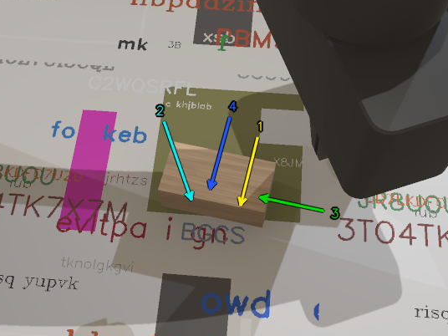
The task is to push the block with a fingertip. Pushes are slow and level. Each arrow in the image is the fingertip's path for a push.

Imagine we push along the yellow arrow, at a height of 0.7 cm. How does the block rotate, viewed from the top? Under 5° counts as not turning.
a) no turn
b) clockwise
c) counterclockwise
b
